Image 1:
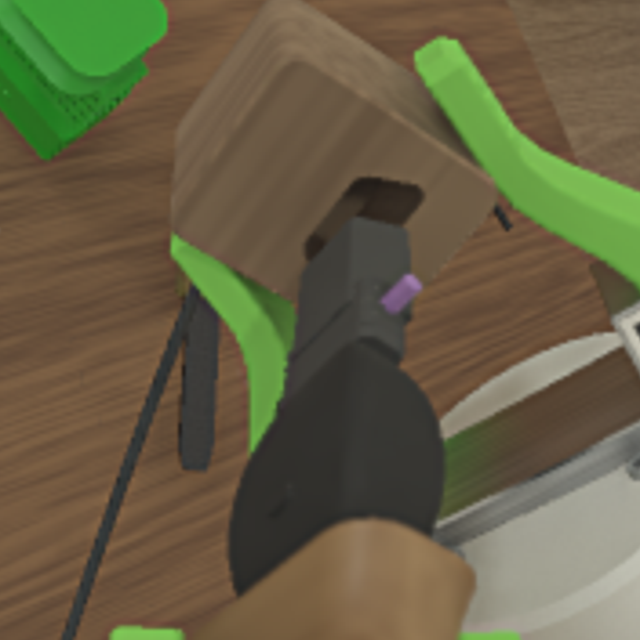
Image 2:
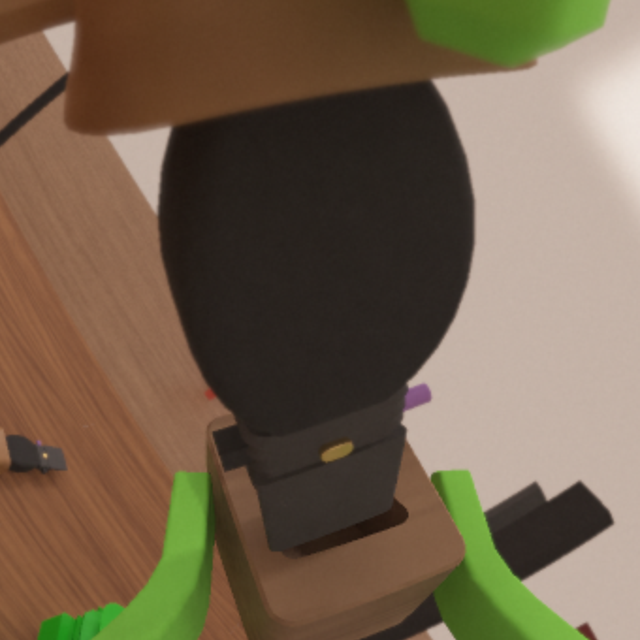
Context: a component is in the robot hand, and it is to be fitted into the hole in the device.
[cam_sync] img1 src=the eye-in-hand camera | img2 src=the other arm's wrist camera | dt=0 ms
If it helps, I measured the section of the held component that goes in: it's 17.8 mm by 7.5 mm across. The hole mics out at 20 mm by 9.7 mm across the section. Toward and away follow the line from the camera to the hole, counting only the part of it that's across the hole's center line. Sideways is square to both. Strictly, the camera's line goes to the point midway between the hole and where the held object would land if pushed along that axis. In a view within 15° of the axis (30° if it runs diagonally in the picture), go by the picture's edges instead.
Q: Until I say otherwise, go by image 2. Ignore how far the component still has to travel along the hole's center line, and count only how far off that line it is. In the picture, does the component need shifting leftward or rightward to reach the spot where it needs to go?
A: It needs shifting rightward.
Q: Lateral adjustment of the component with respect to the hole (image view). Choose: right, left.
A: Right
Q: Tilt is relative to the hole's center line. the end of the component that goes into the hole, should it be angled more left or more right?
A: left
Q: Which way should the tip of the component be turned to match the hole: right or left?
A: Left
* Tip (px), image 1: (347, 258)
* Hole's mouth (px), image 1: (357, 229)
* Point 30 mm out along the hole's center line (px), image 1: (387, 356)
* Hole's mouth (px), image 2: (338, 513)
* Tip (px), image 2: (323, 510)
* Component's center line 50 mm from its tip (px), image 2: (314, 173)
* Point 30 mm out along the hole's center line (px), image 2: (389, 377)
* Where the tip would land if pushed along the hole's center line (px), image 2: (320, 520)
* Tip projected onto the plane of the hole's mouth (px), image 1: (345, 247)
